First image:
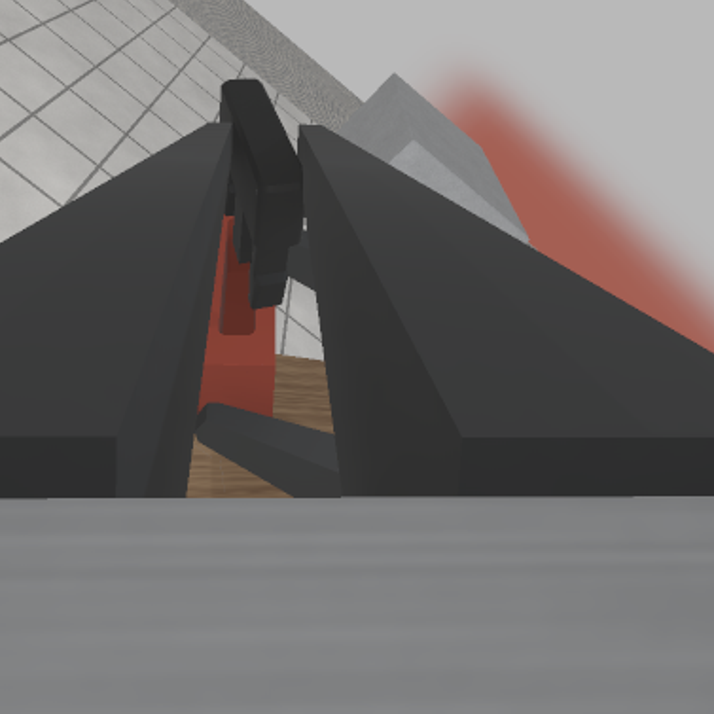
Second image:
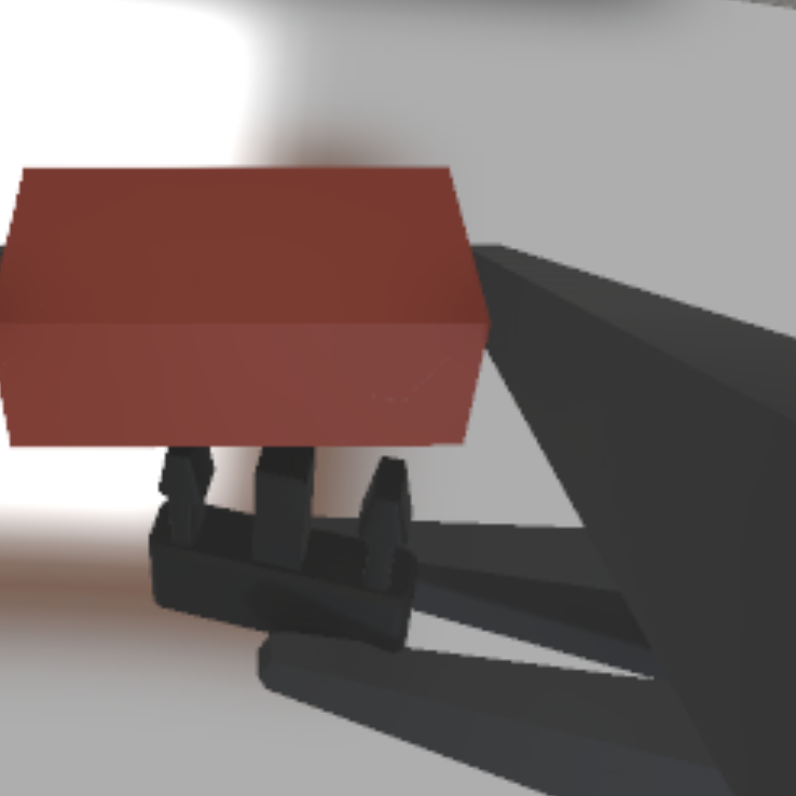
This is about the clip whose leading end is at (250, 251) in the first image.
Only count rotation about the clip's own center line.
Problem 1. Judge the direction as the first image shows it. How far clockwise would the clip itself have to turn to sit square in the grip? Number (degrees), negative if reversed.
15
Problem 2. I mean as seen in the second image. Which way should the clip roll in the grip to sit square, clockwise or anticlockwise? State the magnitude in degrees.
15 deg anticlockwise
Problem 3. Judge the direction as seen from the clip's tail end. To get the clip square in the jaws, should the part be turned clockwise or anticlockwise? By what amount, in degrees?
15 deg clockwise
